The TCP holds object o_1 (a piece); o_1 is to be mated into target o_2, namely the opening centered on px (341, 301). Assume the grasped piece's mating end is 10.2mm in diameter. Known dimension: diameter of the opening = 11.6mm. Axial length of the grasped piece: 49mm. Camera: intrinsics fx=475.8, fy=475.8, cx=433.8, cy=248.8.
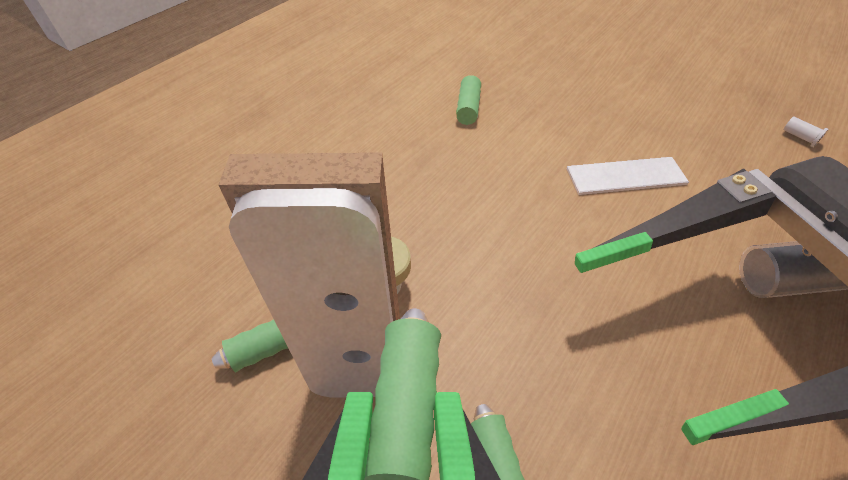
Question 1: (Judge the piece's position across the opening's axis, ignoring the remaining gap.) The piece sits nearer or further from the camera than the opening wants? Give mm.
Nearer, 14 mm.

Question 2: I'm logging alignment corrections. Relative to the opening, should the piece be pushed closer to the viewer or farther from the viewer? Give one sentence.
It should be pushed farther from the viewer.

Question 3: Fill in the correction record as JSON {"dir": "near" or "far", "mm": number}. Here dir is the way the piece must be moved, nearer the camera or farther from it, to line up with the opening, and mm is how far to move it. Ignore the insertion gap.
{"dir": "far", "mm": 14}

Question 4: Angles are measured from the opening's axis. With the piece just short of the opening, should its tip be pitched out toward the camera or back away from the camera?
Out toward the camera

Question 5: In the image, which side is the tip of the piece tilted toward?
Right

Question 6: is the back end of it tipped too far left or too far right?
left

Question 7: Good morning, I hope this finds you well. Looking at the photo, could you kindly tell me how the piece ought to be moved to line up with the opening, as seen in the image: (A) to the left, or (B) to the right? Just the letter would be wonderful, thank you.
A
